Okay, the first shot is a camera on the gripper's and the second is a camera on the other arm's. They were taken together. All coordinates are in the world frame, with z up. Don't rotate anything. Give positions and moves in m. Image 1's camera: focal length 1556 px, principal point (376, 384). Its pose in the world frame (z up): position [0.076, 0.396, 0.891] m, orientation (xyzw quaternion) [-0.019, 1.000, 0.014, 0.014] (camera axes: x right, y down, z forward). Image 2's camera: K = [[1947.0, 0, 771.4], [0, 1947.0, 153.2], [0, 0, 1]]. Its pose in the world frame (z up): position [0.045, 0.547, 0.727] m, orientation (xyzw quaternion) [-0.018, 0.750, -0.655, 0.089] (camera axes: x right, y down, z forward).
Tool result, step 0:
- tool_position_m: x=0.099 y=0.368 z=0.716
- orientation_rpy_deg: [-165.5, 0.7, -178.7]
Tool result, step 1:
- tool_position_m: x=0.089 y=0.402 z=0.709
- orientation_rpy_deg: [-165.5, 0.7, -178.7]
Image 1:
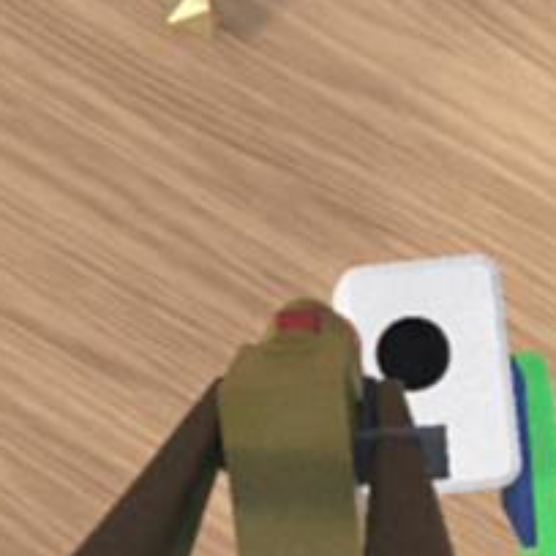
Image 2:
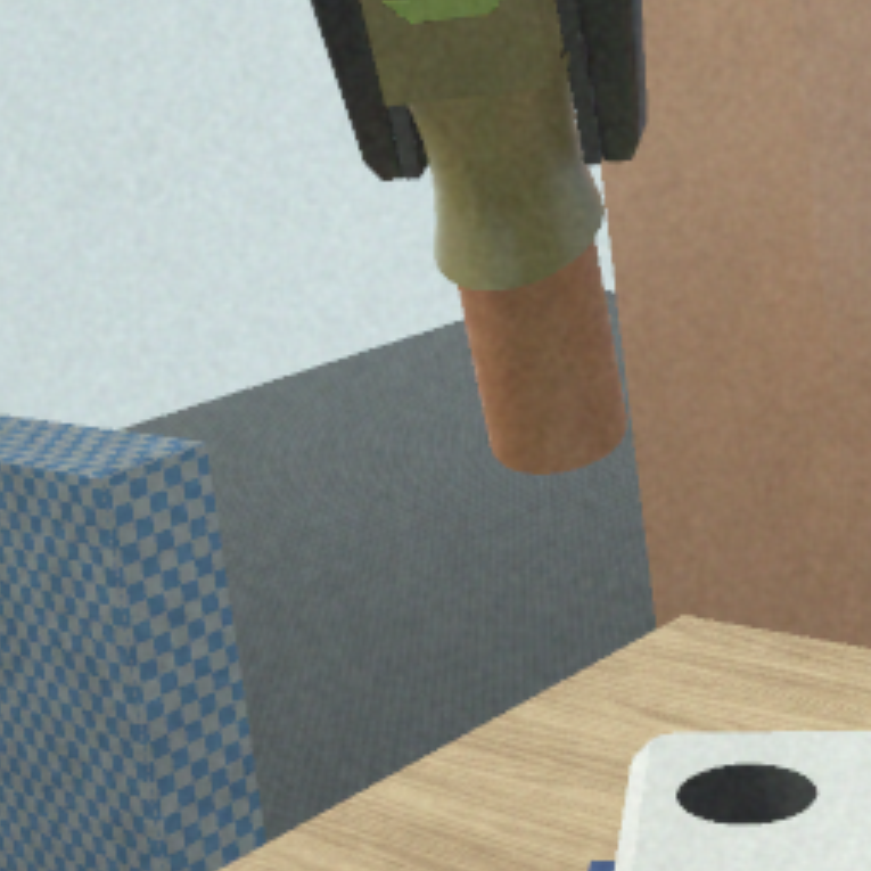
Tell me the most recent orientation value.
[-165.5, 0.7, -178.7]

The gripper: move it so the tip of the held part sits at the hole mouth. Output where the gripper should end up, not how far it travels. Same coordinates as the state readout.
x=0.077 y=0.403 z=0.678

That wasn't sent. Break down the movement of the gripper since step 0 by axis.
x=-0.010 y=0.034 z=-0.007
